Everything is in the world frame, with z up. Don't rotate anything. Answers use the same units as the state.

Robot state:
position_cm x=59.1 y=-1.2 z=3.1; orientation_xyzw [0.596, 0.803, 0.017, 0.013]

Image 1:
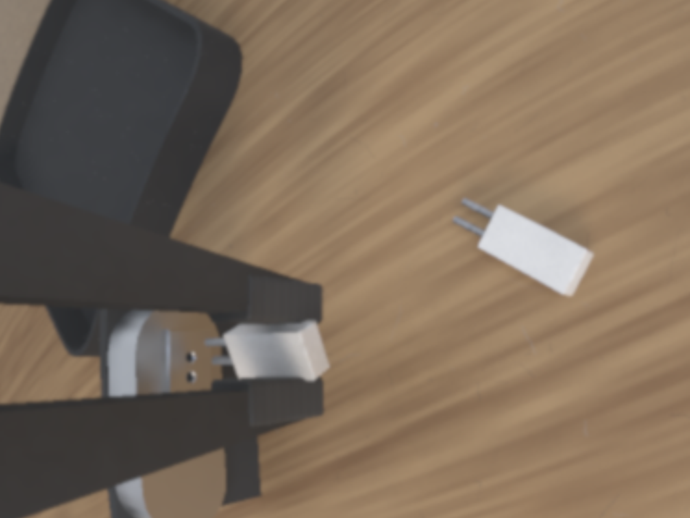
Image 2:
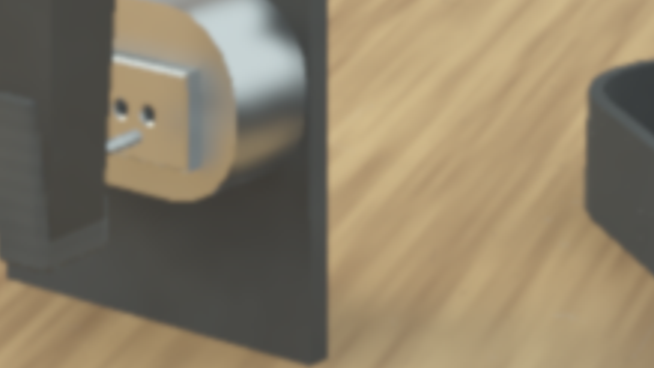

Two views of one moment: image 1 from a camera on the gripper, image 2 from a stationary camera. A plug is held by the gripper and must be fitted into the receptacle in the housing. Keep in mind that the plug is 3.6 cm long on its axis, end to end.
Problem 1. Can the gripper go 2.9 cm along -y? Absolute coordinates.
x=59.1 y=-4.1 z=3.1

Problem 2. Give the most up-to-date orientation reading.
[0.596, 0.803, 0.017, 0.013]
